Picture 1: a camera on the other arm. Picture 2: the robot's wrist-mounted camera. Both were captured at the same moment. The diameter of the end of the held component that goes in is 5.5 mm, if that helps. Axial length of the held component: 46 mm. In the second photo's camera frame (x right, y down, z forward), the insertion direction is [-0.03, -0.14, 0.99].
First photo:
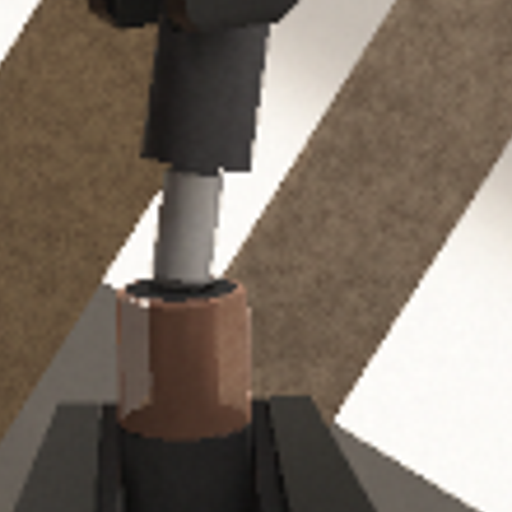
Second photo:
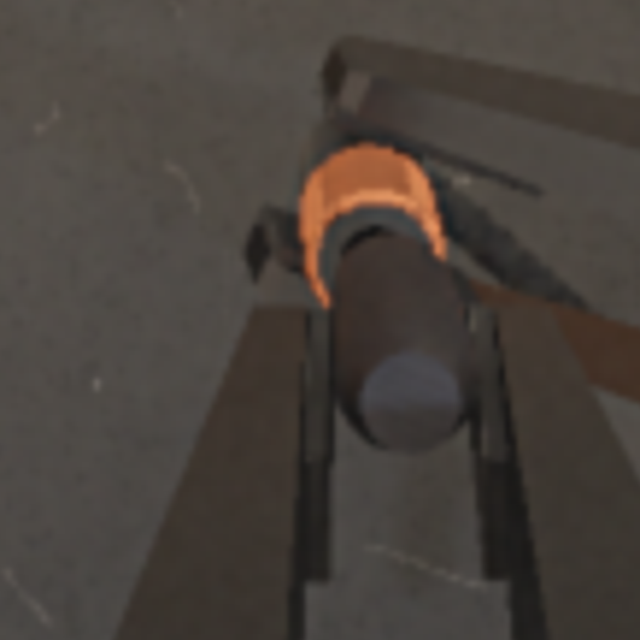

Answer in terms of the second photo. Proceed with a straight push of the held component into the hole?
No. Tilt the held component's rear end 11 degrees to the far side, pivoting on its tip. Move the held component 1 mm left and 1 mm to the near side. Then guide it straight in.
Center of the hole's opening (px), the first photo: (181, 288)
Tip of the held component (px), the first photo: (179, 285)
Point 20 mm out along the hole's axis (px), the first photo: (175, 69)
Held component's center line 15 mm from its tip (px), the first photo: (201, 120)
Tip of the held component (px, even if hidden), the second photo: (388, 270)
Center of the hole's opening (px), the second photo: (375, 260)
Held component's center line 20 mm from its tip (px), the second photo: (396, 321)
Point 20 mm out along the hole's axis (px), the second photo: (389, 359)
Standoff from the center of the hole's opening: 1 mm
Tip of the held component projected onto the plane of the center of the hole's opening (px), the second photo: (387, 268)
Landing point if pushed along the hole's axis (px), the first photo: (179, 291)
